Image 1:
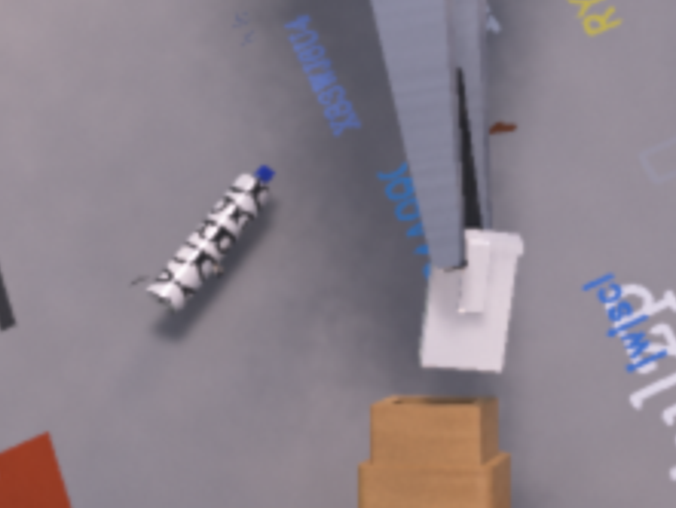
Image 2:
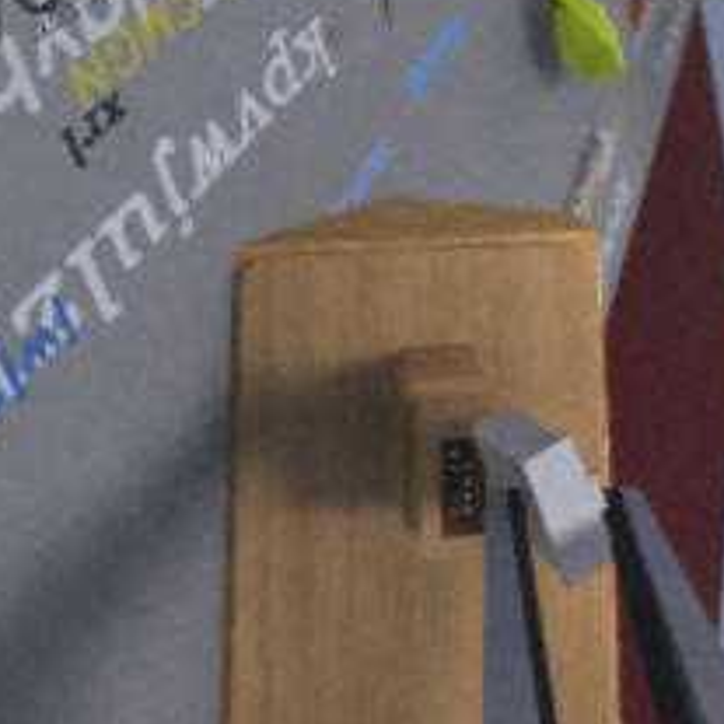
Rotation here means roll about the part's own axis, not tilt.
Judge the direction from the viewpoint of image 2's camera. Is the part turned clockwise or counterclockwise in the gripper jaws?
Counterclockwise
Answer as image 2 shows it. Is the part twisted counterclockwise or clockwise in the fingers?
Counterclockwise
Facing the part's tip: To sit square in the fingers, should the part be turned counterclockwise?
Yes
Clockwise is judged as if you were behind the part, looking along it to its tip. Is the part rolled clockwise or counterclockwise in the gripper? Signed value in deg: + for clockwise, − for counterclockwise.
-23
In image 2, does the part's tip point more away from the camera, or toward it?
Away
